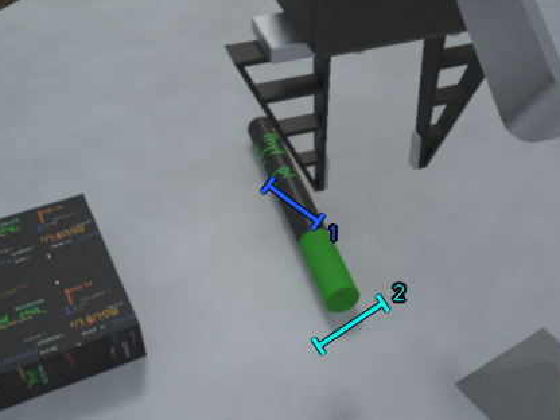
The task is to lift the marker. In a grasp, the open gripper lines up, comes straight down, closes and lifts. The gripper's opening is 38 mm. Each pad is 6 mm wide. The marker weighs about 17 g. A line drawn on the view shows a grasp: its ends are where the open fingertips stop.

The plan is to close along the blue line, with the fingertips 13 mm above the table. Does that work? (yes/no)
no
